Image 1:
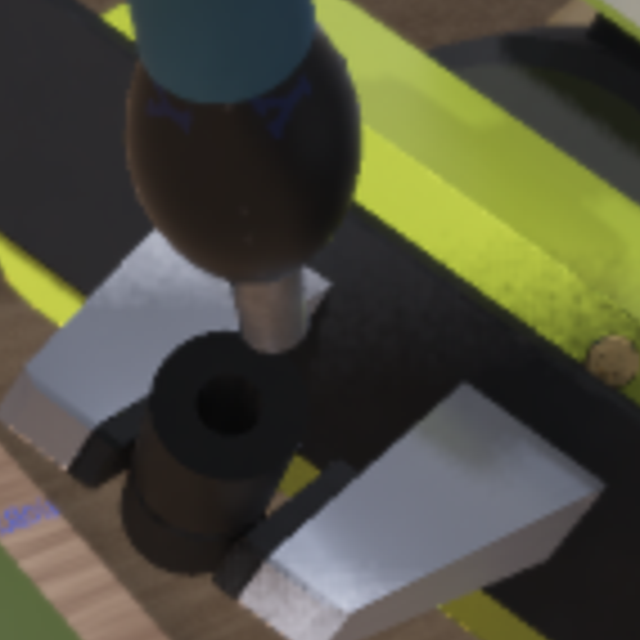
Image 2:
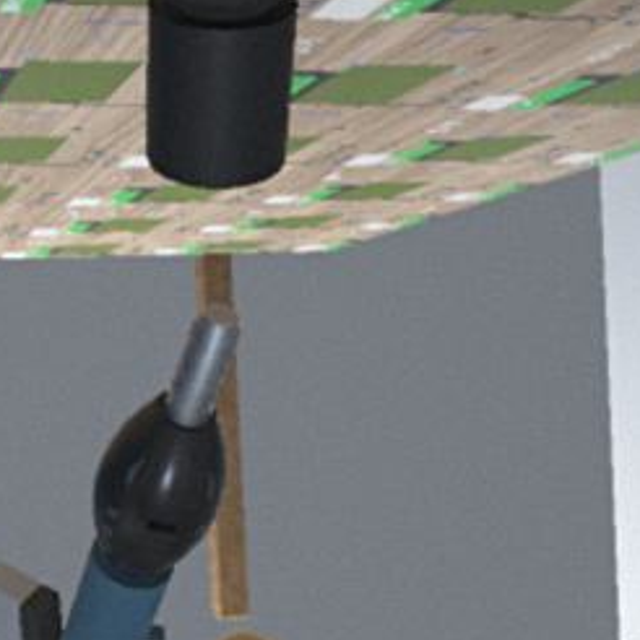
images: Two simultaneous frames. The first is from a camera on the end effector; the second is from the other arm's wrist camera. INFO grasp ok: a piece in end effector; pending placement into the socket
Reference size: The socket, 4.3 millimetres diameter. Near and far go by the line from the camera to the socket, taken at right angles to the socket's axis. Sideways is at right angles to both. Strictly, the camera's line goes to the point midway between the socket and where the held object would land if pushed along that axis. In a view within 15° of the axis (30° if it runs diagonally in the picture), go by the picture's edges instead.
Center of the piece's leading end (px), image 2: (221, 315)
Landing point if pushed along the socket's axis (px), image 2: (229, 156)
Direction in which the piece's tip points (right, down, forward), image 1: [0.20, 0.32, 0.93]
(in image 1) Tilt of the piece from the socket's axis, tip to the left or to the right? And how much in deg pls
Right, 14°
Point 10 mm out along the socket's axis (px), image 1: (251, 346)
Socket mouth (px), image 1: (229, 404)
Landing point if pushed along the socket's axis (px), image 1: (242, 413)
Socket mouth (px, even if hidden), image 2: (215, 156)
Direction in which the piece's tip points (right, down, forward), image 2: [0.23, -0.72, -0.66]
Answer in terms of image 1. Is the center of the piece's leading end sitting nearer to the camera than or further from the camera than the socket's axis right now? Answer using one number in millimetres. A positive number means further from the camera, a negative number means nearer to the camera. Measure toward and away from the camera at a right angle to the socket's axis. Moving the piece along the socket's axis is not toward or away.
-0.2
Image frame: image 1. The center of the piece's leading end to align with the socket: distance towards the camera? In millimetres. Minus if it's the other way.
-0.2
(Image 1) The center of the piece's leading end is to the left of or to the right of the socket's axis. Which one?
Right
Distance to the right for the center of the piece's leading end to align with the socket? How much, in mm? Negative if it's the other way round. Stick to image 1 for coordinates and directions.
-1.0
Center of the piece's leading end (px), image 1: (275, 330)
